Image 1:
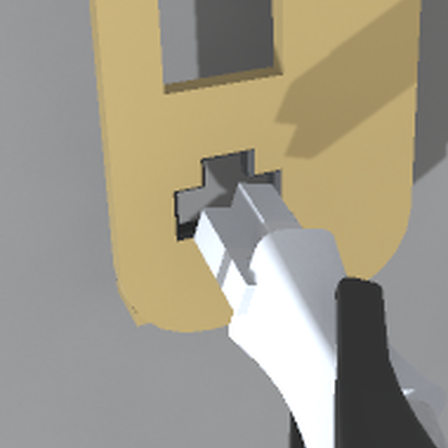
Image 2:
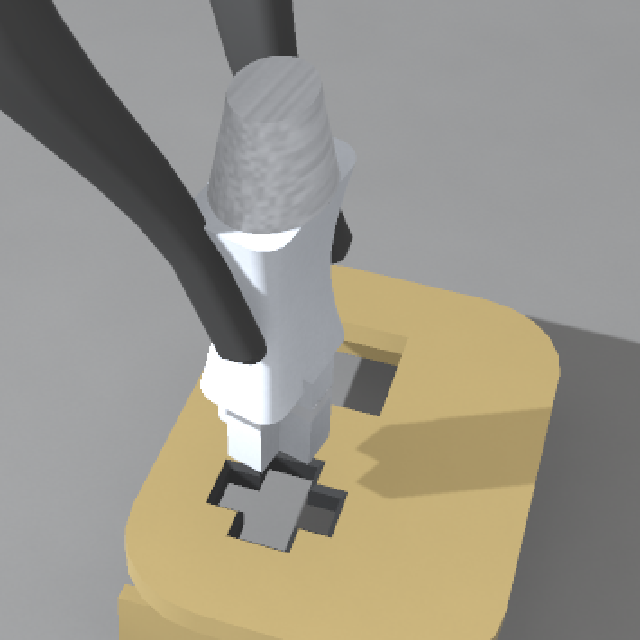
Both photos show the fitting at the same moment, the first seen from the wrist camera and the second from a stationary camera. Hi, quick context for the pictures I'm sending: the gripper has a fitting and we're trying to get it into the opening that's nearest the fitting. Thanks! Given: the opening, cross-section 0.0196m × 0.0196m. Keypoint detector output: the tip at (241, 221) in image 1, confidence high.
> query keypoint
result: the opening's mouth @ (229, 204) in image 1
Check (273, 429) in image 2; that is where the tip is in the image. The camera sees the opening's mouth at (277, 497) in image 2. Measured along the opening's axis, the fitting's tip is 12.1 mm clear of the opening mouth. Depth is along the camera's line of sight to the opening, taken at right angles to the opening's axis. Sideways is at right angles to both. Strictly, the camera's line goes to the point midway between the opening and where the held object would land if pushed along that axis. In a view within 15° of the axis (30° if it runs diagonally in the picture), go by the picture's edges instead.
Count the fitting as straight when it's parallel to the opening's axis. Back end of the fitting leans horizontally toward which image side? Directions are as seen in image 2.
Left
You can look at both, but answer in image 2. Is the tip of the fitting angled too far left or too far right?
Too far right
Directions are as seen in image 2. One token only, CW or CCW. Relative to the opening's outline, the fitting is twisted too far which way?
CW
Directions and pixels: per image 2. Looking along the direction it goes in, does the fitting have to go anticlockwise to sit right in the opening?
Yes
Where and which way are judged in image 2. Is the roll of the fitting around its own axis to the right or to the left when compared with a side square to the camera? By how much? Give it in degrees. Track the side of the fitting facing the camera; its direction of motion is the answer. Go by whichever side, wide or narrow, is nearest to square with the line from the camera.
32 deg left
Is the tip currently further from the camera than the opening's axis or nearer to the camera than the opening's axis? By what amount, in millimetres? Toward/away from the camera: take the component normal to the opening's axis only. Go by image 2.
3.7 mm further
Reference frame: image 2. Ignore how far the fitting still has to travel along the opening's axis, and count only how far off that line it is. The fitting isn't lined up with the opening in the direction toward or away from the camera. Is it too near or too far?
Too far
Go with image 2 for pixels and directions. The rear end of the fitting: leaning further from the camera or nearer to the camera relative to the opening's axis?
nearer
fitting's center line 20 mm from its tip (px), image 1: (285, 292)
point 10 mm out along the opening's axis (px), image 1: (249, 228)
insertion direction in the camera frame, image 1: [-0.46, -0.38, 0.80]
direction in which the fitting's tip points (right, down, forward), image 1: [-0.44, -0.53, 0.72]
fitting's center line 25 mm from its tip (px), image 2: (273, 330)
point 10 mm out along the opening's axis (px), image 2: (281, 455)
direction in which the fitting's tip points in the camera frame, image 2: [0.01, 0.63, 0.78]
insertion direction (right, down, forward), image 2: [-0.05, 0.74, 0.67]
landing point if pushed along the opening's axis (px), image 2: (269, 480)
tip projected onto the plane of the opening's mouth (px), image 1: (217, 192)
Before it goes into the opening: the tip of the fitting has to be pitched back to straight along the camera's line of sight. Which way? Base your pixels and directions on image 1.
Away from the lens
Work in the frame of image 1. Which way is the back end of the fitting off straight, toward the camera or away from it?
Away from the camera, by 8°.
